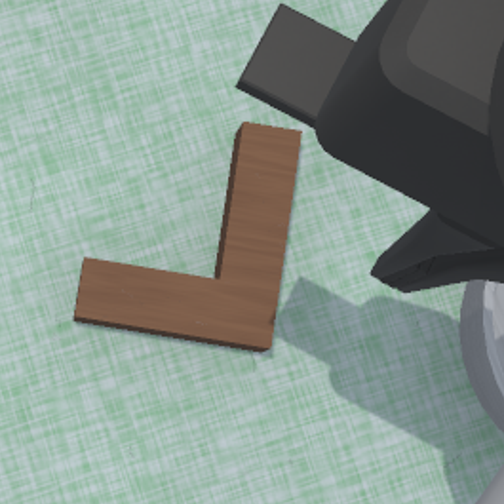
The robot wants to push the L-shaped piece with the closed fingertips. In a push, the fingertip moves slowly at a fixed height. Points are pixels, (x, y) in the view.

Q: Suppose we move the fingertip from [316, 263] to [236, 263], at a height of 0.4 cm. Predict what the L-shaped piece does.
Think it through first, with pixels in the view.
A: In the view, it goes mostly left.
The center of mass is at [211, 261].
The push's line passes through the center of mass.
Pushing left, through the center of mass, slides it with almost no turn.
Answer: It slides along with almost no turn.
